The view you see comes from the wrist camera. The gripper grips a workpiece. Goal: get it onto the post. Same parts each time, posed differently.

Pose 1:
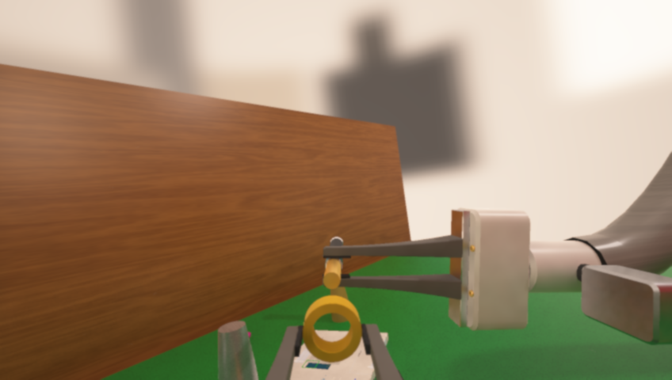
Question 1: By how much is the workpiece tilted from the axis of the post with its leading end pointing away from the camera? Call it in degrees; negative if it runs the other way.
1

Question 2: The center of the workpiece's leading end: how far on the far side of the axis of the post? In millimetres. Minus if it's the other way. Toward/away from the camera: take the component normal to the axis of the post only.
15

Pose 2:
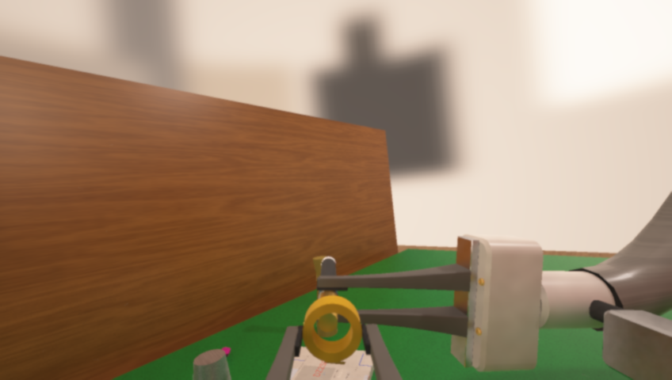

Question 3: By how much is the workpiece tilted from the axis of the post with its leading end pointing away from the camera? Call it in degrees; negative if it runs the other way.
0

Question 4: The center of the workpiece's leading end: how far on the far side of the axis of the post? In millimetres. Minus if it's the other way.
0

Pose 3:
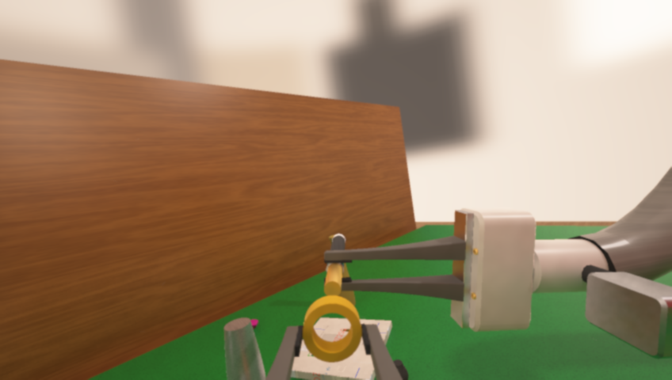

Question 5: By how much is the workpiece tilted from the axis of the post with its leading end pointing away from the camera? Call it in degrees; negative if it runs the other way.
5

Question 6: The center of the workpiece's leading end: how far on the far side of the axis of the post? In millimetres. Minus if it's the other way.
8

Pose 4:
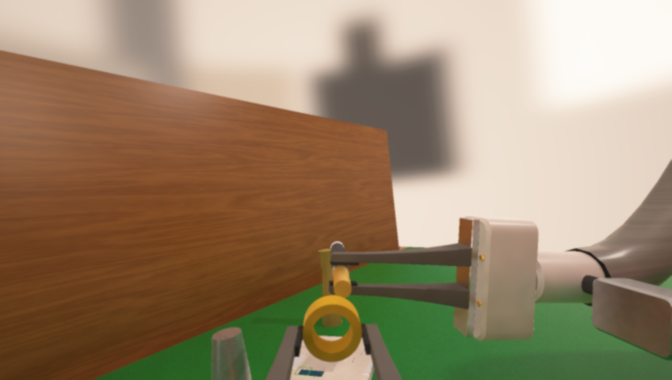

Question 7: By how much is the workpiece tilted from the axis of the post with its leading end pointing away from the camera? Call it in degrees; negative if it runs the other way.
-2

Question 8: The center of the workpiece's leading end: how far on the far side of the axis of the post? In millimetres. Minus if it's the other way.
12
